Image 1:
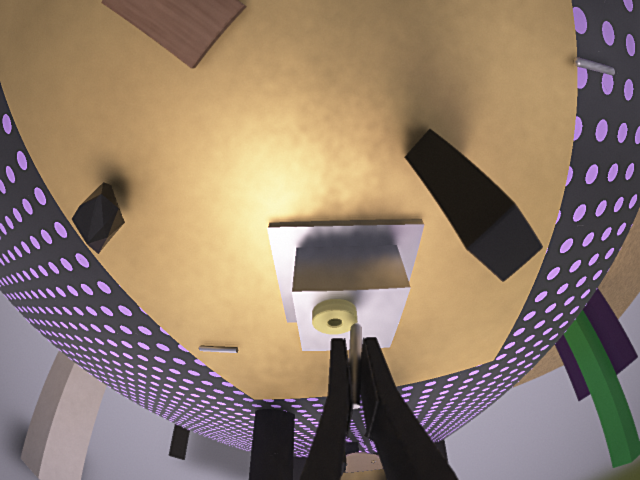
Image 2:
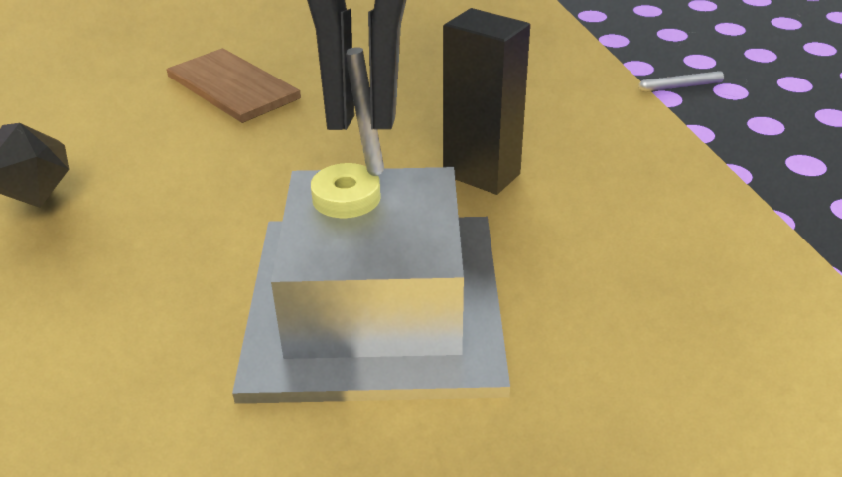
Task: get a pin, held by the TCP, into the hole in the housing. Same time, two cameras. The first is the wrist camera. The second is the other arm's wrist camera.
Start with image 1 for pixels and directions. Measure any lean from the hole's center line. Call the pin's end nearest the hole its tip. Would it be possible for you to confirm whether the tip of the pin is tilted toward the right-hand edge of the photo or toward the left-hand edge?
It is tilted toward the right-hand edge.
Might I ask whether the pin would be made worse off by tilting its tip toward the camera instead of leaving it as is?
No
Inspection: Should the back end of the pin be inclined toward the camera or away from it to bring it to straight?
The back end should be inclined 5° away from the camera.
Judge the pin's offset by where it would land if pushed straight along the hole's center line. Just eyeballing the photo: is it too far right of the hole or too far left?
It's too far right.
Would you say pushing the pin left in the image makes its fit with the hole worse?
No
